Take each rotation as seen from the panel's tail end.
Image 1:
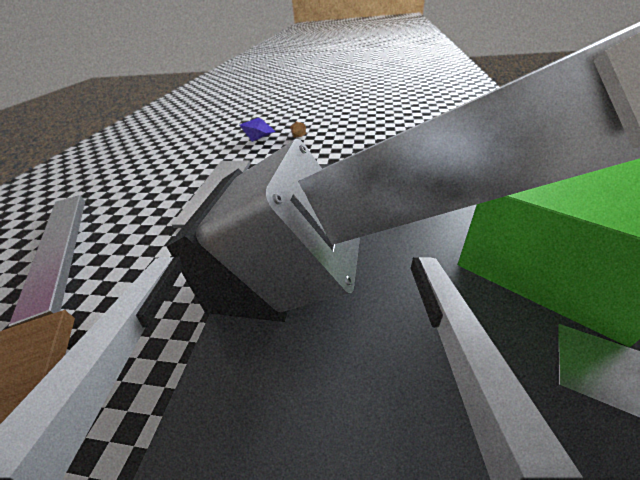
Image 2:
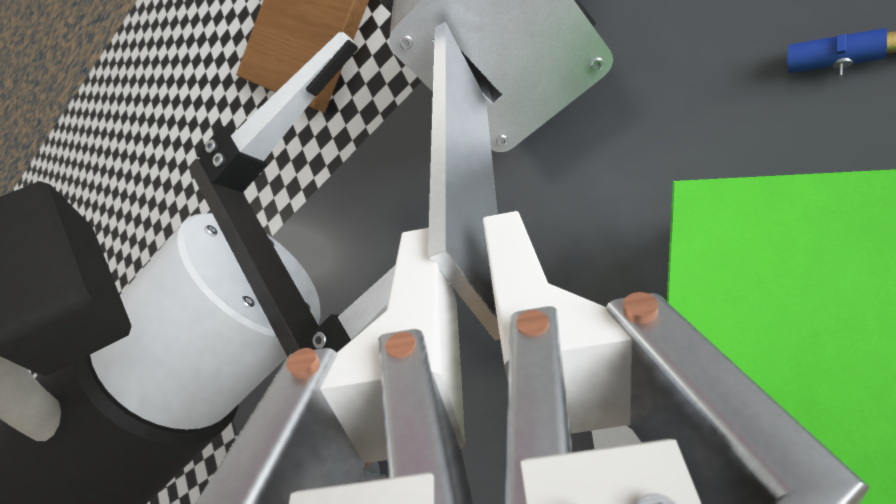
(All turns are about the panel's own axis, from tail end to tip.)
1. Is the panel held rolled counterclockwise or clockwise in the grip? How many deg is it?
16° counterclockwise

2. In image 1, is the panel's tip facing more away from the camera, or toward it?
away

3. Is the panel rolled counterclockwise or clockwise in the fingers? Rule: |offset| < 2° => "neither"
counterclockwise
